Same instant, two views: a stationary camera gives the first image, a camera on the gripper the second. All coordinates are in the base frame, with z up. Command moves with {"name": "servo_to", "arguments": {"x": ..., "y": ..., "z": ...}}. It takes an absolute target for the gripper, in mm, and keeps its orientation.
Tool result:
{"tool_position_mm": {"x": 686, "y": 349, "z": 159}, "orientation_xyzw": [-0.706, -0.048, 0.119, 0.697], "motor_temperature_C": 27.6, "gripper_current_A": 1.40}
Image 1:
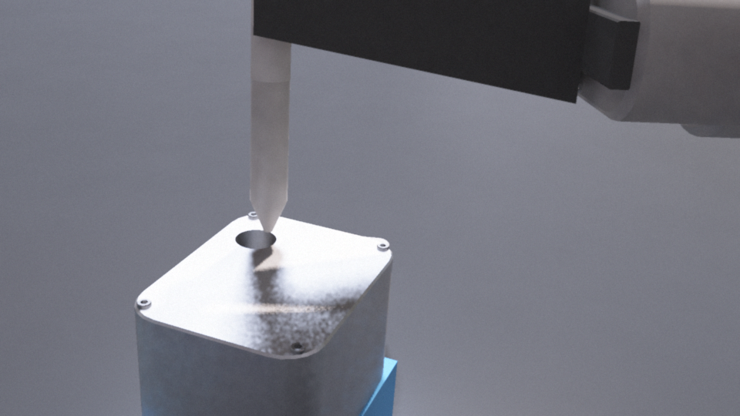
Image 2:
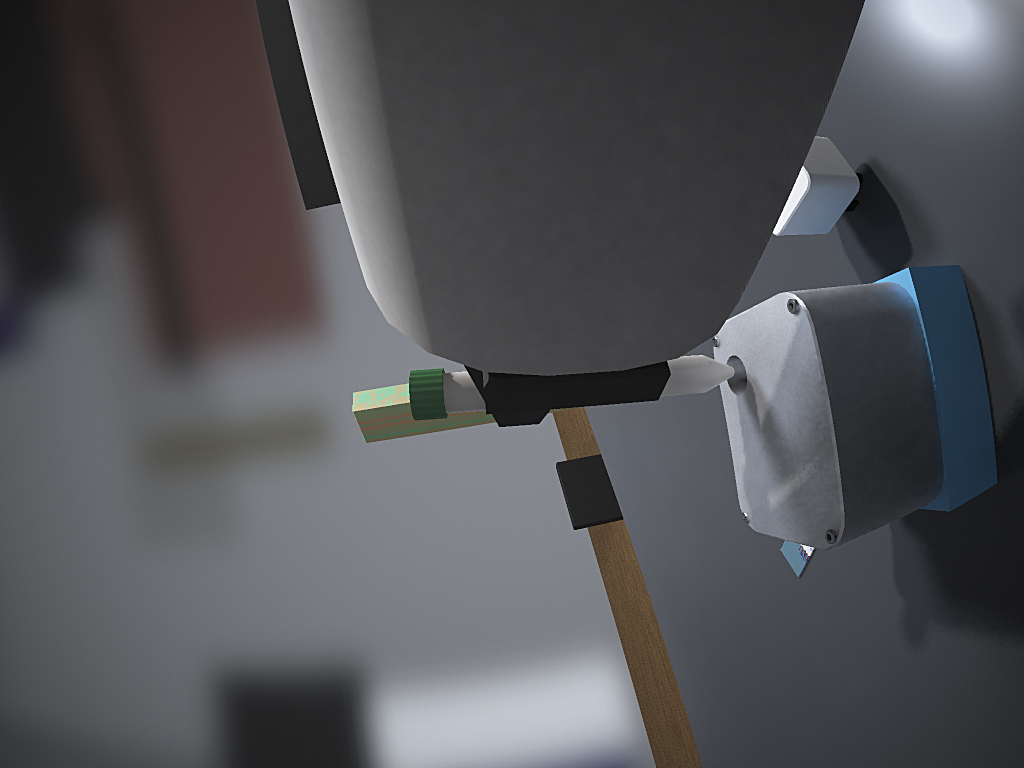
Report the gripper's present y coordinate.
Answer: 349 mm

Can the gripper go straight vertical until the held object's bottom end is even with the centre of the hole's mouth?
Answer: {"name": "servo_to", "arguments": {"x": 686, "y": 349, "z": 155}}
